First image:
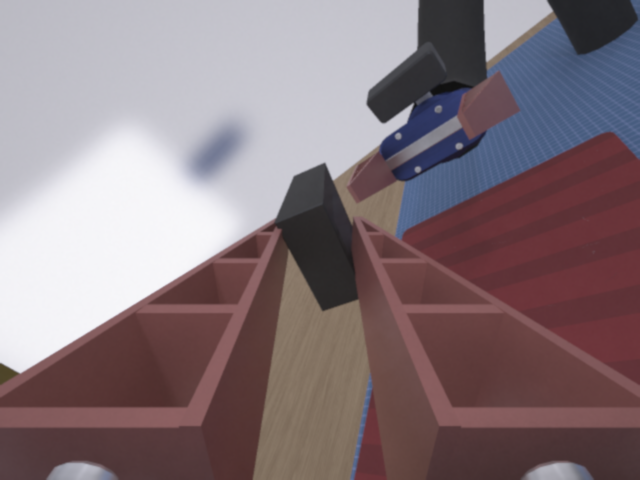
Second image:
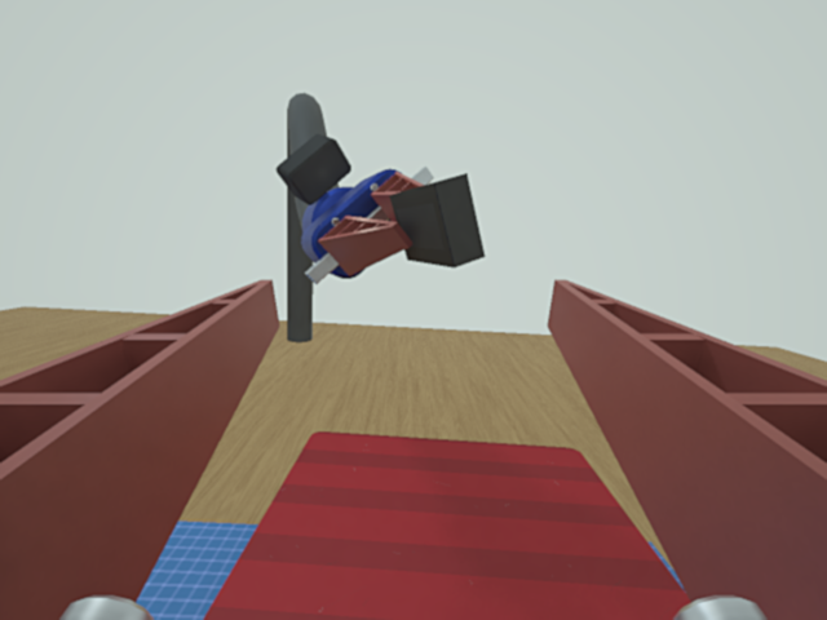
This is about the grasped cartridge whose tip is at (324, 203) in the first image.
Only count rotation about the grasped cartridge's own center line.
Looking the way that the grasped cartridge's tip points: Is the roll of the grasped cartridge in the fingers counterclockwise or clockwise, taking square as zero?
Counterclockwise
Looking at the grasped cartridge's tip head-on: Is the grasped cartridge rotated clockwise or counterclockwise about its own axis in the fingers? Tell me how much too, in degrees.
Clockwise, 24°
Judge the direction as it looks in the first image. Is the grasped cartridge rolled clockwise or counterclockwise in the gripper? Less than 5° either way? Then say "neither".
Counterclockwise
